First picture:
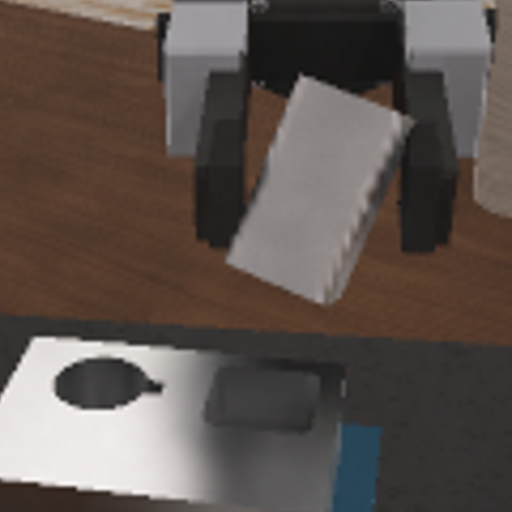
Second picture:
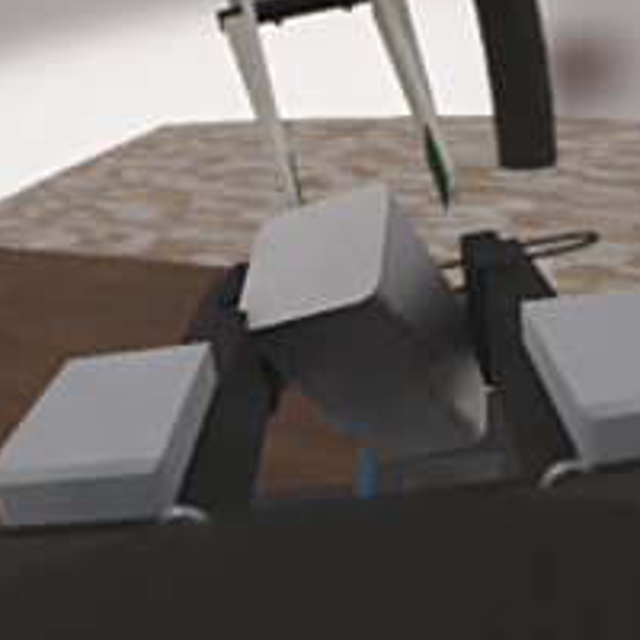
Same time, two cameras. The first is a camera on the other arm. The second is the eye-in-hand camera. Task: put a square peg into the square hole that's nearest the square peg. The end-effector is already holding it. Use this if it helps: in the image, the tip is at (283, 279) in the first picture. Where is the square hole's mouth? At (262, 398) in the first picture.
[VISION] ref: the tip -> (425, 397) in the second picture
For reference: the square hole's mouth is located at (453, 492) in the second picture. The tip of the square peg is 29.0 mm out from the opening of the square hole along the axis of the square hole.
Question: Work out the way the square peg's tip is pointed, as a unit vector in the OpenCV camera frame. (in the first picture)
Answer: [-0.36, 0.90, 0.26]

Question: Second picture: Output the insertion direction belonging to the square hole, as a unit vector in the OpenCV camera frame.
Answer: [0.15, 0.88, 0.44]

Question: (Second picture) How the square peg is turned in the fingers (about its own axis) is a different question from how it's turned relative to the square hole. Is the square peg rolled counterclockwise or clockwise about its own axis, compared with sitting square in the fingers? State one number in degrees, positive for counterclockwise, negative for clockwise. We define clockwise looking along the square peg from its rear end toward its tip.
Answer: -10.9

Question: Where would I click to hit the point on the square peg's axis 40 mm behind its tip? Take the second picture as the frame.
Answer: (321, 264)

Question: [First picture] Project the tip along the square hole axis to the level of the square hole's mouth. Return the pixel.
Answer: (279, 385)

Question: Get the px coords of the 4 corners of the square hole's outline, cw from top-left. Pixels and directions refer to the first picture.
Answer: (217, 364), (322, 374), (311, 435), (198, 424)

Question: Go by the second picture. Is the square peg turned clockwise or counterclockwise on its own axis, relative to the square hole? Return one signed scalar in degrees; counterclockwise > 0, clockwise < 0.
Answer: -9.1

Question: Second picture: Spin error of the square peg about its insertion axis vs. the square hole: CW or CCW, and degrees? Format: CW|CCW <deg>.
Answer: CW 9.1

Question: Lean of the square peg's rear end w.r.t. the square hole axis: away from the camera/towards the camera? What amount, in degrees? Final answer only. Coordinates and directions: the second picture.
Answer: Towards, 21.0°

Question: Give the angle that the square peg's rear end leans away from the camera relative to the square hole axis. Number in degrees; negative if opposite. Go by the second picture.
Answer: -21.0

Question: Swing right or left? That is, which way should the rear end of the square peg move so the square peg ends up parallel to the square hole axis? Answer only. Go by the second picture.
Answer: Right

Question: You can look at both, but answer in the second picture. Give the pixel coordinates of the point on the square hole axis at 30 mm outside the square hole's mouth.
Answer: (441, 374)

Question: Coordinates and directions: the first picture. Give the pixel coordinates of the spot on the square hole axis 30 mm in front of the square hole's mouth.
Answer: (265, 287)

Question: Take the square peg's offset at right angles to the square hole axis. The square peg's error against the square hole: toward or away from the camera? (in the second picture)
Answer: Toward

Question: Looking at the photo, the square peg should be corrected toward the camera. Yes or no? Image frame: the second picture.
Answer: No

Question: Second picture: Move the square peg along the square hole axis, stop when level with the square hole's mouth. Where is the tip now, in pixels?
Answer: (438, 512)

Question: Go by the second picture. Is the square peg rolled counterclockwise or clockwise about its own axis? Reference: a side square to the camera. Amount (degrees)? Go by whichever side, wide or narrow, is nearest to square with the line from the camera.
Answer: Clockwise, 34.0°
